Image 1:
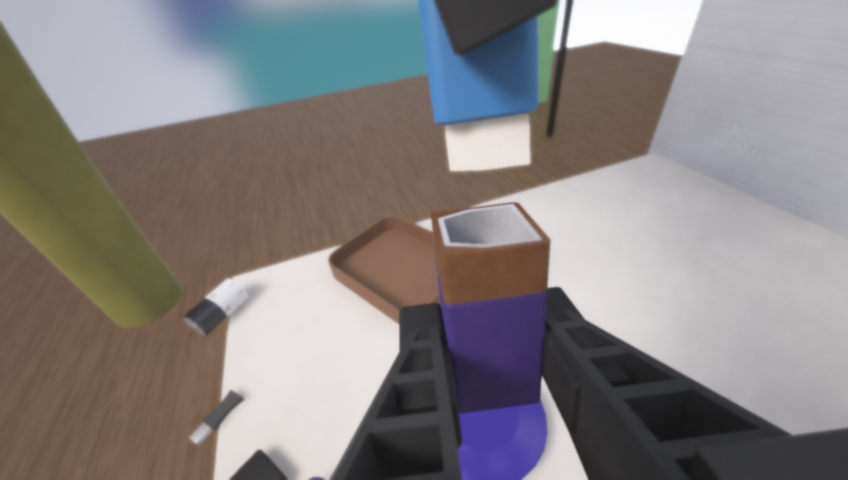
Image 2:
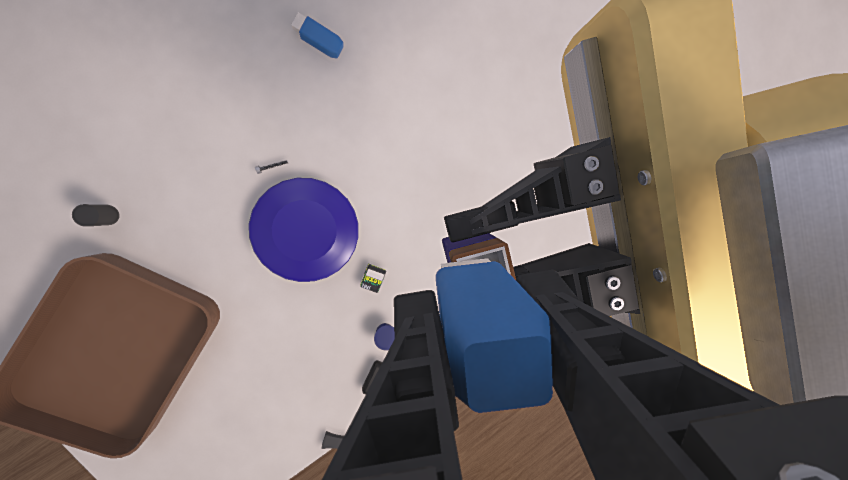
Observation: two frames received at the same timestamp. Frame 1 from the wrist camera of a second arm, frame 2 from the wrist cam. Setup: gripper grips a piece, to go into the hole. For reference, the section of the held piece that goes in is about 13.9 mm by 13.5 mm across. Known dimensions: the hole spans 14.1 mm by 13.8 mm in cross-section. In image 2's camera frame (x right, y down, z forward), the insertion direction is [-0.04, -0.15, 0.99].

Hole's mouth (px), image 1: (483, 225)
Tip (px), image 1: (486, 160)
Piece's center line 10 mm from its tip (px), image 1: (482, 104)
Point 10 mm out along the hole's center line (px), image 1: (481, 172)
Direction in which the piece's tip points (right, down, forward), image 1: [0.15, 0.88, 0.44]
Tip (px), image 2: (466, 282)
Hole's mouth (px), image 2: (485, 275)
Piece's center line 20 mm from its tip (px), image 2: (478, 309)
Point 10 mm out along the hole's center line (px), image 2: (493, 284)
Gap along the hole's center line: 9.9 mm
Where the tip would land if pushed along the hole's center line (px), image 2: (461, 274)
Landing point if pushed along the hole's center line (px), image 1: (487, 208)
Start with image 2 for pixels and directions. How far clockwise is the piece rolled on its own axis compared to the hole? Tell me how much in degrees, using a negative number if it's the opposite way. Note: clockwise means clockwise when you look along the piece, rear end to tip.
8
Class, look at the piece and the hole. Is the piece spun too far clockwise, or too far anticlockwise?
clockwise
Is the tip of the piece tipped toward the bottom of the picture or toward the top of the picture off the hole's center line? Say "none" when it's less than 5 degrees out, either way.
none
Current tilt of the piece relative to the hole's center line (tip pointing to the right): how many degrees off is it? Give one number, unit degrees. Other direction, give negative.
1
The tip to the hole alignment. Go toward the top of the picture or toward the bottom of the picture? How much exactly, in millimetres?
0.5 mm down
